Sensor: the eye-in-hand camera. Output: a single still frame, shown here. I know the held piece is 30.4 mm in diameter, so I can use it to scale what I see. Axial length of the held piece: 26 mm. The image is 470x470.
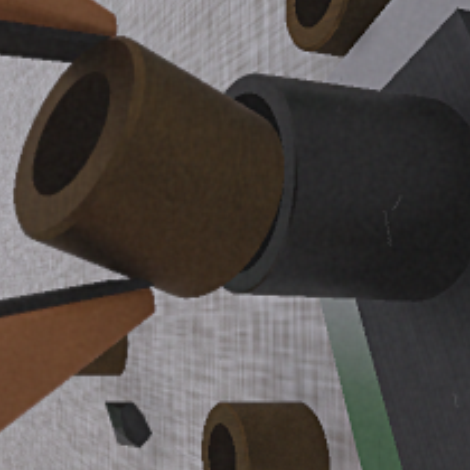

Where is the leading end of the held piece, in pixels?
(209, 201)

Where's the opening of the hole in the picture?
(238, 182)

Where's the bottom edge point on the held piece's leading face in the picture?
(176, 296)

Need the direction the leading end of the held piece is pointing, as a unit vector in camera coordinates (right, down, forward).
[0.79, 0.39, 0.47]

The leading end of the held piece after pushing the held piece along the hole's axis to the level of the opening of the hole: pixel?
(280, 207)

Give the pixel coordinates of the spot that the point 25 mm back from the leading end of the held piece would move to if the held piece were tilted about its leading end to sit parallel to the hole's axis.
(49, 188)

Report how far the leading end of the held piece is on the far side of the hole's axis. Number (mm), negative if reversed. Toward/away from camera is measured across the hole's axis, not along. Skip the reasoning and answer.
-16

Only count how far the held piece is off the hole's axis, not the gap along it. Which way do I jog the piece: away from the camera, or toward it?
away

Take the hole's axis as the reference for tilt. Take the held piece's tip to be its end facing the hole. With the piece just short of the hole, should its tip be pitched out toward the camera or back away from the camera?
Out toward the camera

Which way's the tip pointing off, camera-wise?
Away from the camera.

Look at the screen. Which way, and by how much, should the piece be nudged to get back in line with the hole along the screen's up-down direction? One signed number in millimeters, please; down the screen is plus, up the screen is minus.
-4 mm

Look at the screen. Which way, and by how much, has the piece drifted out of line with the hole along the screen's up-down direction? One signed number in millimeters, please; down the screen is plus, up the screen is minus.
+4 mm

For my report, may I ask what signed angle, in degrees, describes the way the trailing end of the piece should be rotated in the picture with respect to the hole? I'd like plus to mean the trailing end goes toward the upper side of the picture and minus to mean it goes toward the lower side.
-18°

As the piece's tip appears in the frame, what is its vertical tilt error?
Tip tilted down
